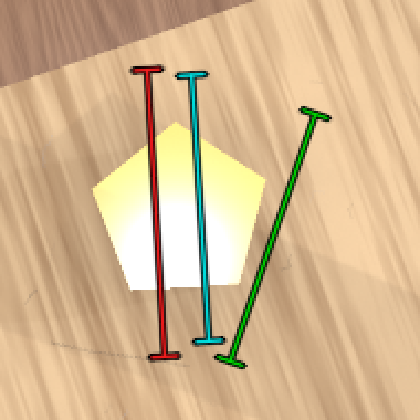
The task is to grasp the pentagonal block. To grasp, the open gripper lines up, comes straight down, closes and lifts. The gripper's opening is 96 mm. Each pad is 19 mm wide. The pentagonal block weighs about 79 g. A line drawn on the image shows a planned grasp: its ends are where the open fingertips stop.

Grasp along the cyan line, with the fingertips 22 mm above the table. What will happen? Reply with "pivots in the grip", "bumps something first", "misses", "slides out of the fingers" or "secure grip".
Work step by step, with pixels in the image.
Open fingertips: (191, 75) and (208, 341)
Way in: clear.
The fingers overlap it by 16 mm from their tips.
Width at the pads: 55 mm
Once gripped, the pads press on it head-on.
Weight: about 79 g
Center of mass: (180, 216), 7 mm horizontally from the middle of where it's gripped
The pads can hold that.
Answer: secure grip
